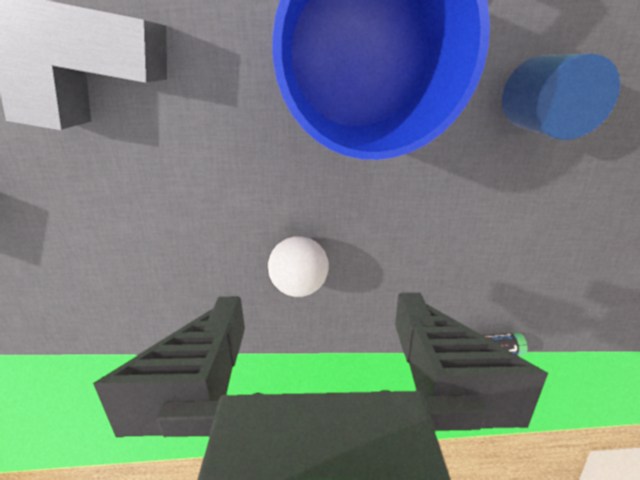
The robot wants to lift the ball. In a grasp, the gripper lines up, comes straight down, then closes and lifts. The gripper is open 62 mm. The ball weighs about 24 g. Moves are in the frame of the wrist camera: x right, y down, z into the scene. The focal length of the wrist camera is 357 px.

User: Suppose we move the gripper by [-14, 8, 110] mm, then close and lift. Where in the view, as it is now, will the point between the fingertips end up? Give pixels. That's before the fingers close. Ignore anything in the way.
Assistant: [300, 292]

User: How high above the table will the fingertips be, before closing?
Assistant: 27 mm

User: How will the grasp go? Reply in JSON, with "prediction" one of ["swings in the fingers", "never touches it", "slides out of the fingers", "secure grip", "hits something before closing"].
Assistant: {"prediction": "slides out of the fingers"}
